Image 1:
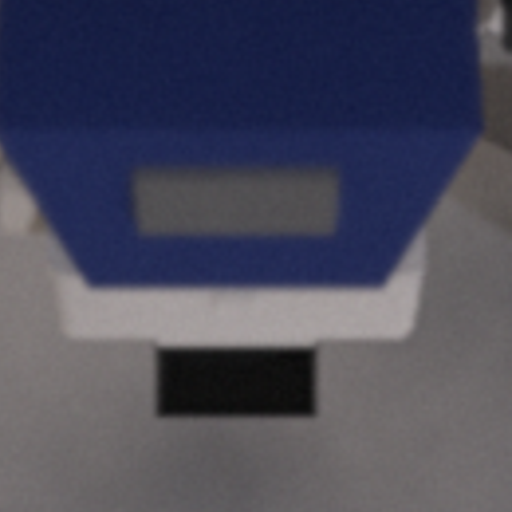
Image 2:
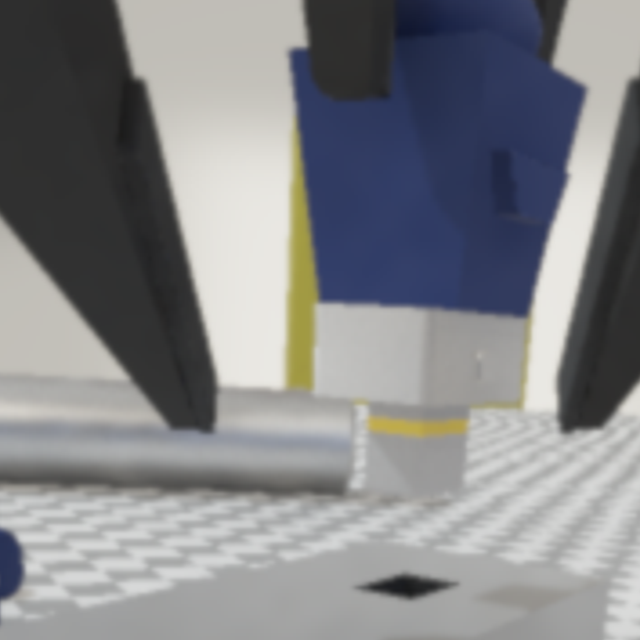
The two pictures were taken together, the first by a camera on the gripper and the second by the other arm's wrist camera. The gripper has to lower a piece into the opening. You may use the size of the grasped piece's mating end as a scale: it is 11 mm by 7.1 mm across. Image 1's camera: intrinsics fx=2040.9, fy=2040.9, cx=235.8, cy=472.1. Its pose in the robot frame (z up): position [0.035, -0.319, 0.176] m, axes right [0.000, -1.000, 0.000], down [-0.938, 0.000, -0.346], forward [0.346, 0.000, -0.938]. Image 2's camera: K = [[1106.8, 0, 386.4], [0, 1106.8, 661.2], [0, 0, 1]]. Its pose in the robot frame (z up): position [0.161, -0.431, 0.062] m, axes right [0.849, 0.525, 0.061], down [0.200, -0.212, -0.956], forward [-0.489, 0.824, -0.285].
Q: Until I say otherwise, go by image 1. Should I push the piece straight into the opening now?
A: Yes. It's lined up and straight, so guide it straight in.

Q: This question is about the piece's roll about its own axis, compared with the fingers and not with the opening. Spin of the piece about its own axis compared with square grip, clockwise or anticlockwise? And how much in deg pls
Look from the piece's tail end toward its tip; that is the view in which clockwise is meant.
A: 0.0°
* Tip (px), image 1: (236, 303)
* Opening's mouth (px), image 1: (236, 366)
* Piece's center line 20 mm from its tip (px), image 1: (236, 165)
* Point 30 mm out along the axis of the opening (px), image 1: (236, 175)
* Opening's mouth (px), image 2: (408, 585)
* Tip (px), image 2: (414, 491)
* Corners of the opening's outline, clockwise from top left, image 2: (356, 588), (405, 574), (457, 583), (410, 598)
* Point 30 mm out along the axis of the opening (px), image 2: (425, 323)
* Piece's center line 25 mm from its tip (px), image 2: (430, 264)
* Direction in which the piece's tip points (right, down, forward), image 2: [-0.06, 0.96, 0.29]
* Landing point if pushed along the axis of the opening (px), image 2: (408, 585)
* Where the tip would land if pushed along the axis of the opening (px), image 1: (236, 366)

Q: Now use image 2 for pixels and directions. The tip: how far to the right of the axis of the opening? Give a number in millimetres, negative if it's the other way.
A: 0.0
